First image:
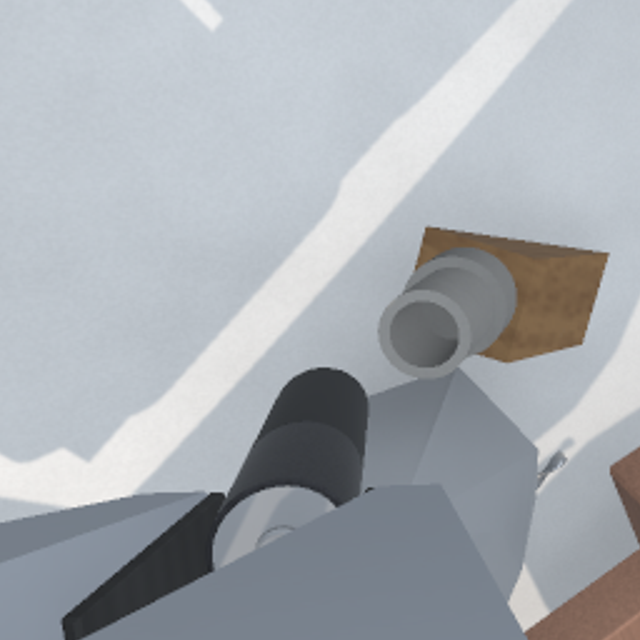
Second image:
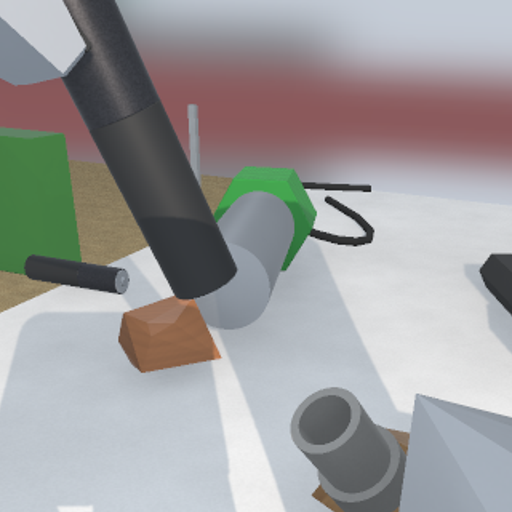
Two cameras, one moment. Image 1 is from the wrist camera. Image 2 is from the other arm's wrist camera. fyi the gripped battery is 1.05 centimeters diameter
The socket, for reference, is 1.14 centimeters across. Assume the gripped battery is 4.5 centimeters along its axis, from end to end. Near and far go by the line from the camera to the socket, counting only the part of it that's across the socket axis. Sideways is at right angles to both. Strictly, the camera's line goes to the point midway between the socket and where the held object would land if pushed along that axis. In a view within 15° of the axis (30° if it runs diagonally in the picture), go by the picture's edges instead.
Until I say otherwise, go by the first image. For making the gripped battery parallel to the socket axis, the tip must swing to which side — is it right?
yes

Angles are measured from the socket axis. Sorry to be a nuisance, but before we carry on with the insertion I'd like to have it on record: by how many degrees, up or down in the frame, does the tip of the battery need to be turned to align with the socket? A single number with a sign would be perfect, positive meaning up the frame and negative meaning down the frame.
+5.7°

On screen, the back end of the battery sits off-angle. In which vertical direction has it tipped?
Up

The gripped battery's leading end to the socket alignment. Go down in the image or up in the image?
down

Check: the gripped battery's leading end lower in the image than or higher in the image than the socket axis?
higher
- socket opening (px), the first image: (424, 334)
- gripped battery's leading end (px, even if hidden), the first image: (322, 409)
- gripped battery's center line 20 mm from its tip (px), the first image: (308, 457)
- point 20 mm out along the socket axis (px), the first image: (382, 373)
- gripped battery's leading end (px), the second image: (207, 283)
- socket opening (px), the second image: (324, 419)
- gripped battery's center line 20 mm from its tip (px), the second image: (146, 158)
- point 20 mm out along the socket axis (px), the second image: (279, 362)
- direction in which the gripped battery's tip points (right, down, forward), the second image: [0.34, 0.79, 0.51]
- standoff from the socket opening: 0.041 m
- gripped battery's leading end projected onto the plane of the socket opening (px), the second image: (315, 417)
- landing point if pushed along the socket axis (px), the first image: (424, 321)

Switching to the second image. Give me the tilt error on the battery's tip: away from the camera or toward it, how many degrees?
Toward the camera, 15.4°

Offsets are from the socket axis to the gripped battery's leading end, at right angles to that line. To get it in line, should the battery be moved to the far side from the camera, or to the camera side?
To the camera side, 2 mm.
